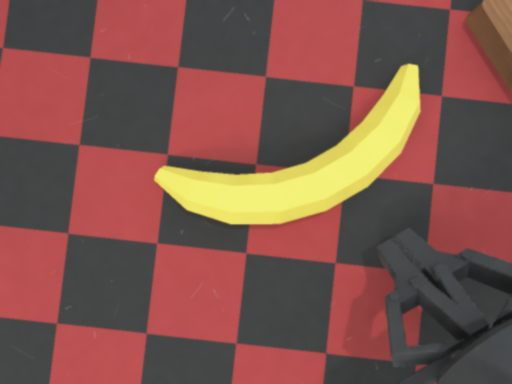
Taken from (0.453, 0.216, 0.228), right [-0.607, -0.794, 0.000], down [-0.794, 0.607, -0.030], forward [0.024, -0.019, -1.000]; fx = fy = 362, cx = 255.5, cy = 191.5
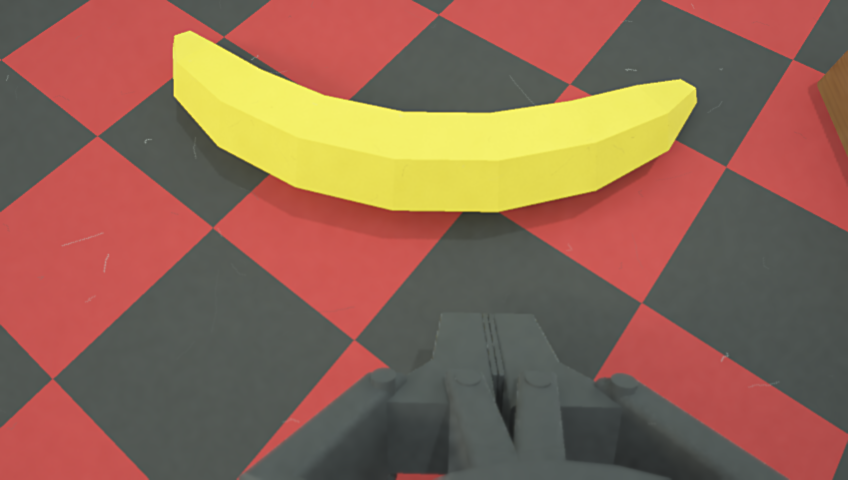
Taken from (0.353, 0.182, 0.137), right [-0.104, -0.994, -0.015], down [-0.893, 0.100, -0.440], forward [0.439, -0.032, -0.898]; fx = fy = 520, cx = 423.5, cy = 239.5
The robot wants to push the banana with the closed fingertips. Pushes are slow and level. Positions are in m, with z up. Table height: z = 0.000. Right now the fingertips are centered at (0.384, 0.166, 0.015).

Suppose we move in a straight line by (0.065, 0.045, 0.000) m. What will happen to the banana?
It slides, and turns clockwise by about 15° (seen from above).
